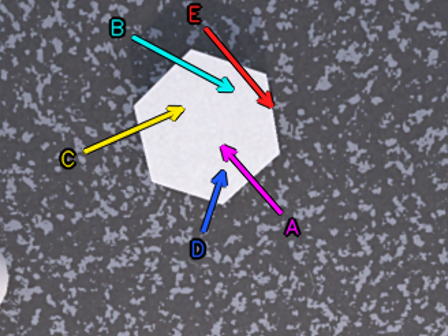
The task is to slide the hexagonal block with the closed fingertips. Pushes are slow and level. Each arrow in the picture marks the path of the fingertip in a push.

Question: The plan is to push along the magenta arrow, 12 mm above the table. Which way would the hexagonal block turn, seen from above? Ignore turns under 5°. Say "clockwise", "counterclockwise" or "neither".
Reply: neither
